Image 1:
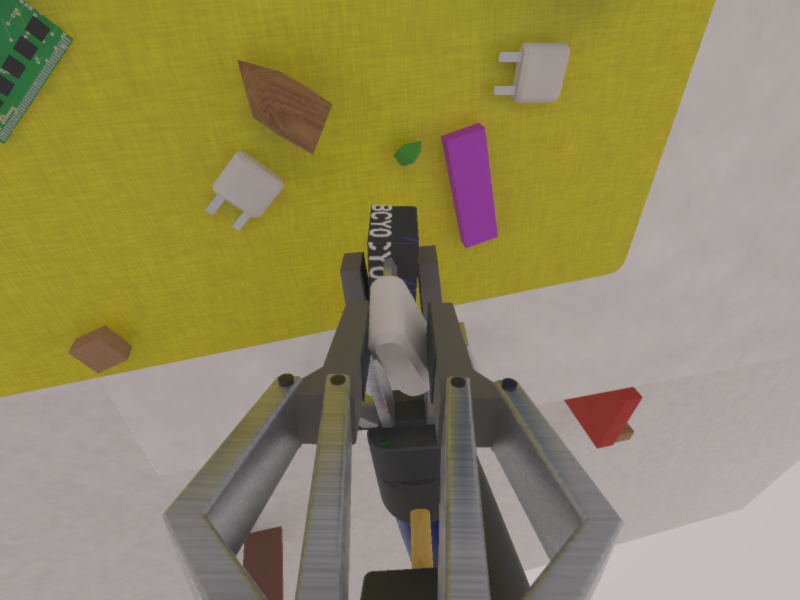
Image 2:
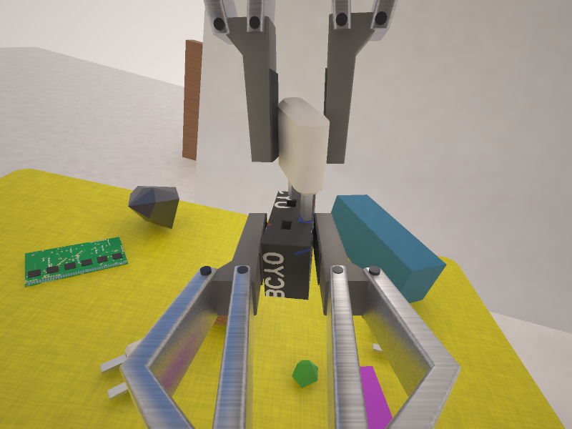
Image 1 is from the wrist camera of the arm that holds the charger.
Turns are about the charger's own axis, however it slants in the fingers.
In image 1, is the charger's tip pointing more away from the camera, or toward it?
away
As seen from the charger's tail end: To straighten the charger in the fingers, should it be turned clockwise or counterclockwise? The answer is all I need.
clockwise
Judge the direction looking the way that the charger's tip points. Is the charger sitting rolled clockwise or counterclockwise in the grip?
counterclockwise
